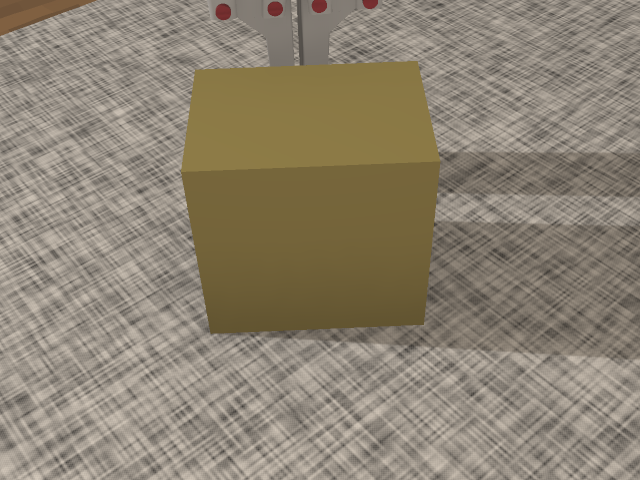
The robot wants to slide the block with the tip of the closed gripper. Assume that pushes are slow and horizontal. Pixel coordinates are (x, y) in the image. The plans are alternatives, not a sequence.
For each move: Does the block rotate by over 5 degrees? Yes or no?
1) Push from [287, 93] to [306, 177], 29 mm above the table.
No
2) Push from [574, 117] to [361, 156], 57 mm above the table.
Yes
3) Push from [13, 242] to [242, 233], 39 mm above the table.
Yes
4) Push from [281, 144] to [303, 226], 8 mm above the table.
No
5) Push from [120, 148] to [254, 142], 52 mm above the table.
No
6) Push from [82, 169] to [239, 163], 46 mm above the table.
No
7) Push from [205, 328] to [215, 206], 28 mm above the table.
Yes
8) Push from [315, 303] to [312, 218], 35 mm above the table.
No
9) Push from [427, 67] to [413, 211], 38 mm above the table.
Yes
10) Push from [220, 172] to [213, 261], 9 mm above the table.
Yes
